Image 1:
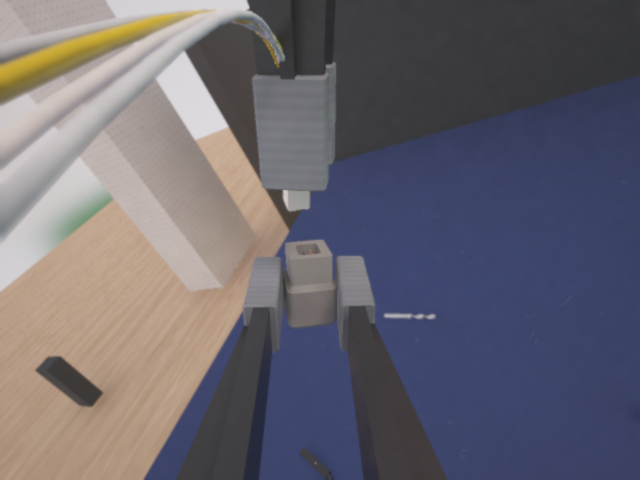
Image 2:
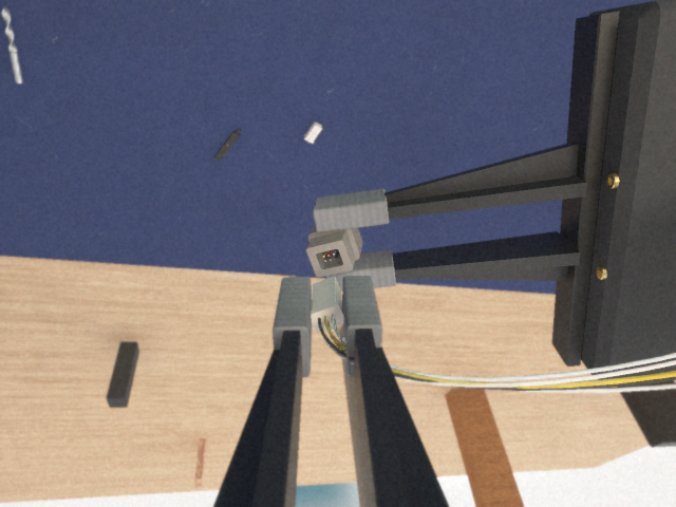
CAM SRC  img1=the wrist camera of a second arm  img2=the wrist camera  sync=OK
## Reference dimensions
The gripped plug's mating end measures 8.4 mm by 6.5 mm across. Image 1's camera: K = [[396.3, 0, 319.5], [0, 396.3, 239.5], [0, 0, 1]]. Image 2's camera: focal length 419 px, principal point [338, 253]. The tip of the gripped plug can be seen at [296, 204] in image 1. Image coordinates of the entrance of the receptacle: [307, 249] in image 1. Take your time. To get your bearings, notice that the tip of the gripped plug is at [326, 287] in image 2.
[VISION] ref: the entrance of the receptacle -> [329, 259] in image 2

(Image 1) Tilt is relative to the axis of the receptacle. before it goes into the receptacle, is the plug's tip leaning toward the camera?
no
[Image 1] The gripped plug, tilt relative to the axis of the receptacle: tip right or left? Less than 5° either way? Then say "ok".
ok
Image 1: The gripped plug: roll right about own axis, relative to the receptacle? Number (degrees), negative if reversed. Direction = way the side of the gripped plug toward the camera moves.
3
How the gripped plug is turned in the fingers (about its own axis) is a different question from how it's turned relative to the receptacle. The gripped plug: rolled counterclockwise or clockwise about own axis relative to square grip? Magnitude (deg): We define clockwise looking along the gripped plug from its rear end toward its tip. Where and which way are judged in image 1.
21° counterclockwise
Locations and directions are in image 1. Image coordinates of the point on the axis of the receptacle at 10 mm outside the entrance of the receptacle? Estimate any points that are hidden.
[306, 218]
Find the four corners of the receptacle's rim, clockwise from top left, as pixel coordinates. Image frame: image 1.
[294, 245], [316, 243], [321, 253], [298, 255]
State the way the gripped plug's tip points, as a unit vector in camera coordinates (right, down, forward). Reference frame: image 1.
[0.01, 0.86, 0.51]
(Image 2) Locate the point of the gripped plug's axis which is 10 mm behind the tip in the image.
[327, 302]
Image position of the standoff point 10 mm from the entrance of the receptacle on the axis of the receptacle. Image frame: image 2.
[324, 272]
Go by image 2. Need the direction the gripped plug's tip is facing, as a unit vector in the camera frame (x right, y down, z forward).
[-0.03, -0.43, 0.90]
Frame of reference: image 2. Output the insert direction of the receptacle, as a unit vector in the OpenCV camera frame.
[0.15, -0.46, 0.88]
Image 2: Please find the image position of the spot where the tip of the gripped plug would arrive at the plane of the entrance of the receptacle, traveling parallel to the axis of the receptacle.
[333, 266]
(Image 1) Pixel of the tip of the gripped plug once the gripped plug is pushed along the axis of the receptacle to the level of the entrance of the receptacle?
[298, 250]
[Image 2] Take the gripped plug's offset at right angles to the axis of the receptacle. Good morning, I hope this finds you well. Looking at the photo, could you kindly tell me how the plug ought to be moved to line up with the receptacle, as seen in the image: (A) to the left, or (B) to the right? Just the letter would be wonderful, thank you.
A
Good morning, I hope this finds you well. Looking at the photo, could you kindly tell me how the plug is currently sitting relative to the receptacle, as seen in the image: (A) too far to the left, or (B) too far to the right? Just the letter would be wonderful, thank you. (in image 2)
B
